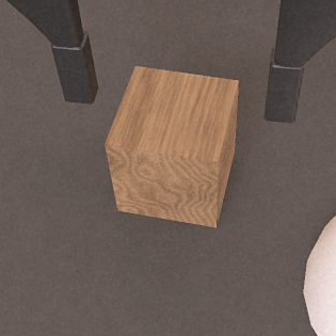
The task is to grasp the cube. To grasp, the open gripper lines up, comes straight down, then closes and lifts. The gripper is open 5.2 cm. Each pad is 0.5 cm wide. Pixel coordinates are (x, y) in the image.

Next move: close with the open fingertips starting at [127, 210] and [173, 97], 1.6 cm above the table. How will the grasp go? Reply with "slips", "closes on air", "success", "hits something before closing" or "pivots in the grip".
success
